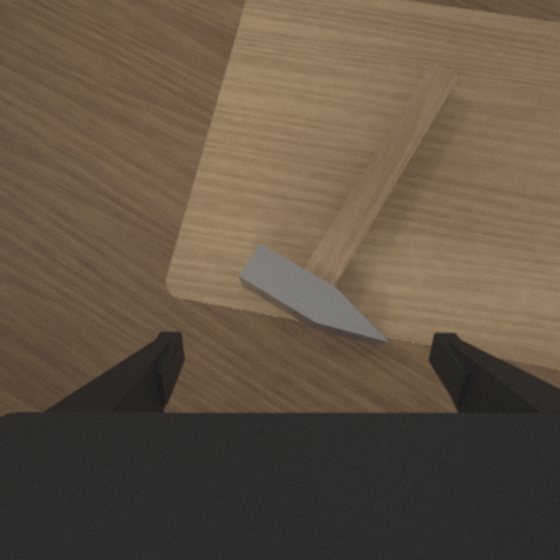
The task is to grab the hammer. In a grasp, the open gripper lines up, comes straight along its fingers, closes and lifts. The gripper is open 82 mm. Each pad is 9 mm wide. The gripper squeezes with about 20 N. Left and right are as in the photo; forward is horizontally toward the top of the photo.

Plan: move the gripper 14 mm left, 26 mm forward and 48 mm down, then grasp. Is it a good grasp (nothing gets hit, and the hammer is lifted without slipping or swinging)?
No.
